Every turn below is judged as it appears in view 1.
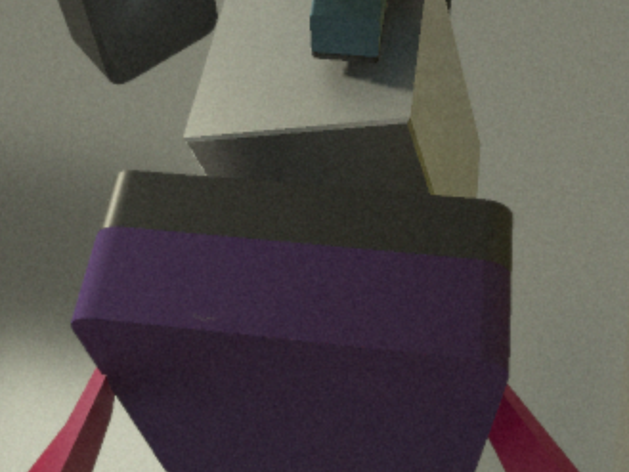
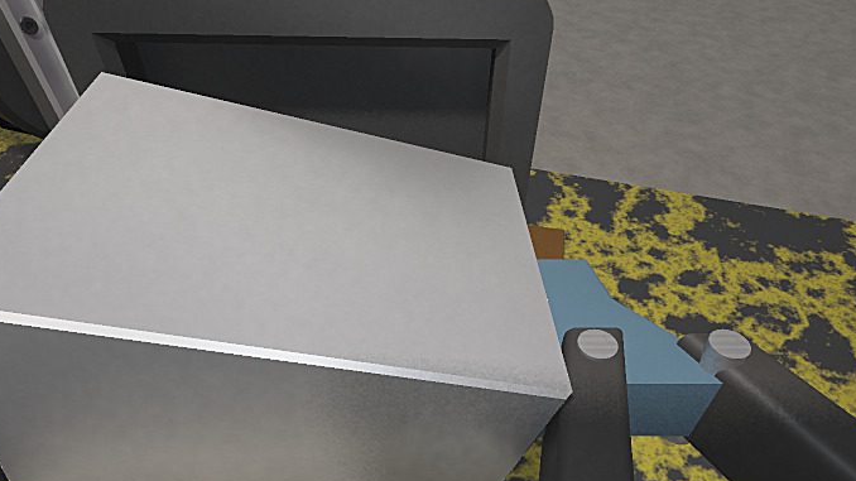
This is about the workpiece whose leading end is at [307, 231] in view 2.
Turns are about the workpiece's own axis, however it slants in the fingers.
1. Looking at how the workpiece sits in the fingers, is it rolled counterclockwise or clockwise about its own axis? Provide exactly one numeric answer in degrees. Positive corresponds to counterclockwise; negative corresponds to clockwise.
15

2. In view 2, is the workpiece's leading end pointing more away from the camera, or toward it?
Away
